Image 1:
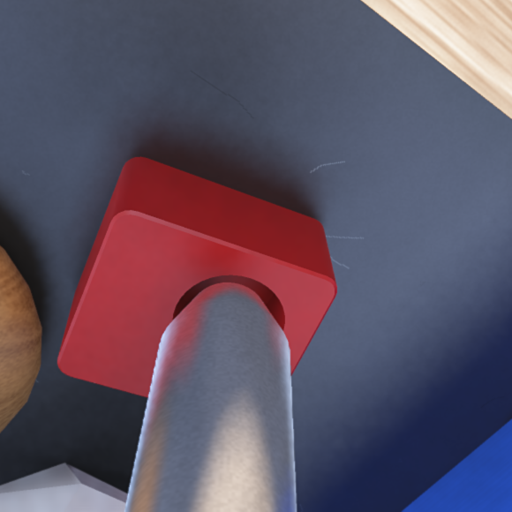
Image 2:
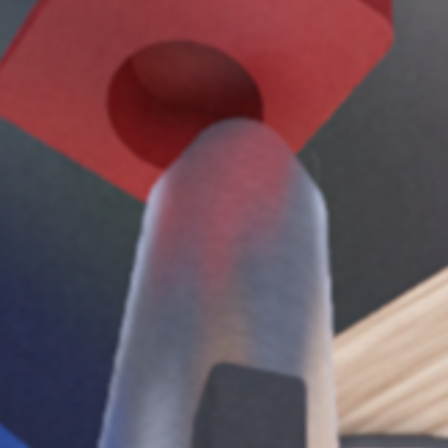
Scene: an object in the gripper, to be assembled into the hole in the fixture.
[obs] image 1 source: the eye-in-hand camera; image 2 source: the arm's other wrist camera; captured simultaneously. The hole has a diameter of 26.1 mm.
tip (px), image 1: [228, 315]
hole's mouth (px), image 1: [229, 322]
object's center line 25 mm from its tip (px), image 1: [222, 386]
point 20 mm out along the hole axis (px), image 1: [230, 377]
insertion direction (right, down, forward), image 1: [-0.11, -0.51, 0.85]
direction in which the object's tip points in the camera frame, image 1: [-0.05, -0.45, 0.89]
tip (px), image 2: [240, 164]
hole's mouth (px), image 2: [185, 109]
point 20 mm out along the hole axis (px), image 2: [164, 180]
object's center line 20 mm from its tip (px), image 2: [234, 241]
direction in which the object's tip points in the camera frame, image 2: [-0.05, -0.45, 0.89]
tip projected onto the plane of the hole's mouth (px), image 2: [248, 123]
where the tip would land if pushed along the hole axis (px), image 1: [227, 284]
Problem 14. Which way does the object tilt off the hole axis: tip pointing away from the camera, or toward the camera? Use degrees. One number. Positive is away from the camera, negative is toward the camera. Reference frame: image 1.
+4
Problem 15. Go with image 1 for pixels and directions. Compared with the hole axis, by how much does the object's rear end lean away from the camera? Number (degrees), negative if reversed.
-4
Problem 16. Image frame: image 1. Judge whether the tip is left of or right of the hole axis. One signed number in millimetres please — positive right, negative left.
-0.2
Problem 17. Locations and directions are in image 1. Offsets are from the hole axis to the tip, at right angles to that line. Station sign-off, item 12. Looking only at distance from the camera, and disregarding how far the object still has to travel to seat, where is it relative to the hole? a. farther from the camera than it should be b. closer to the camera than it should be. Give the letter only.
b
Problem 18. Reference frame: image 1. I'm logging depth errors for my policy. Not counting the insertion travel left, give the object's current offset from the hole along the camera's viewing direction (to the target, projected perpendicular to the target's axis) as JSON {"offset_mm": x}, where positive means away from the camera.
{"offset_mm": -10.6}
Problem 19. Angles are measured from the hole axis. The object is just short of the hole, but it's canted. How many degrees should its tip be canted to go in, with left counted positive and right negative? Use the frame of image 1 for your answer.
+3°
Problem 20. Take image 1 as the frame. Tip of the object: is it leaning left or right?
Right.
